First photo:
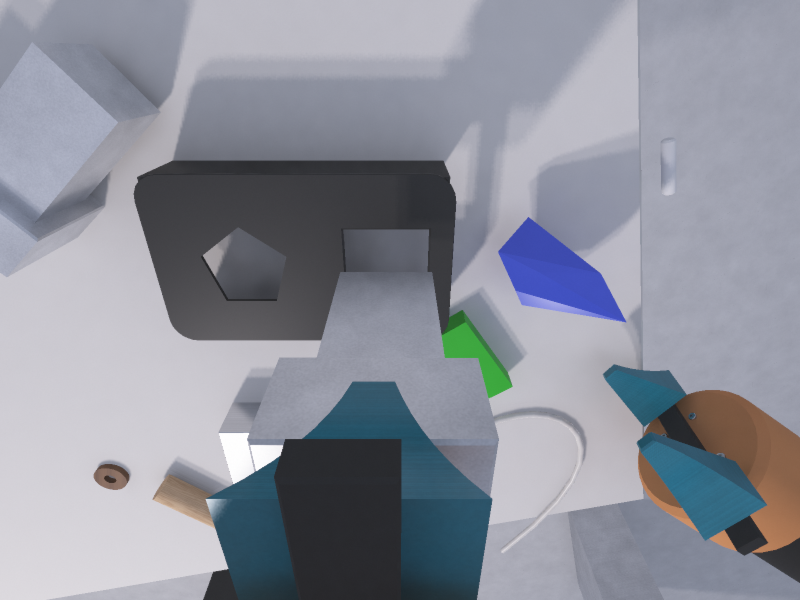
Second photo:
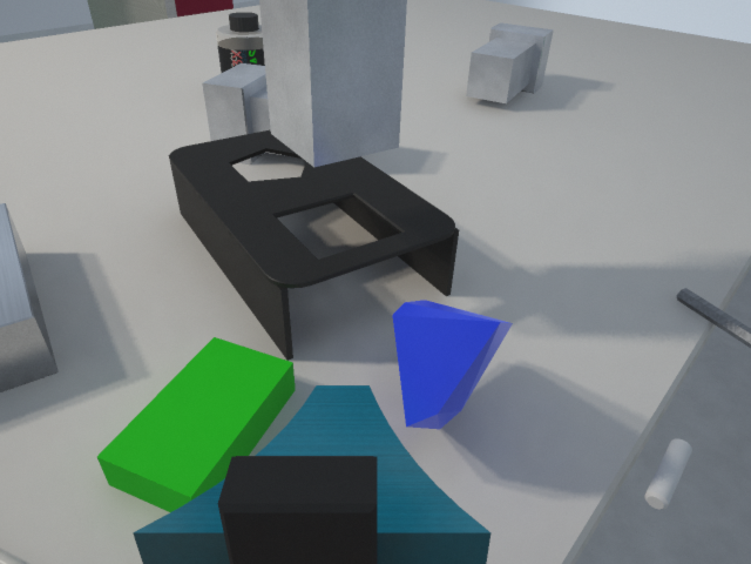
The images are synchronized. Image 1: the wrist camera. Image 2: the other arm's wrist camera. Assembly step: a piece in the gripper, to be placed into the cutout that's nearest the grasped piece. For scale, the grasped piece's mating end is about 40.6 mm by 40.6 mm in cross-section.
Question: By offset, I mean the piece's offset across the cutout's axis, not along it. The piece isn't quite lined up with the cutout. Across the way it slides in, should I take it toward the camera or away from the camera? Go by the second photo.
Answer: away
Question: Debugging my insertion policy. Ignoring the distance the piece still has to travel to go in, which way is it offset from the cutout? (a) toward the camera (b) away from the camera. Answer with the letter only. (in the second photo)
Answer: a
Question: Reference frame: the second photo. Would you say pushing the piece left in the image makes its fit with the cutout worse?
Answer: Yes
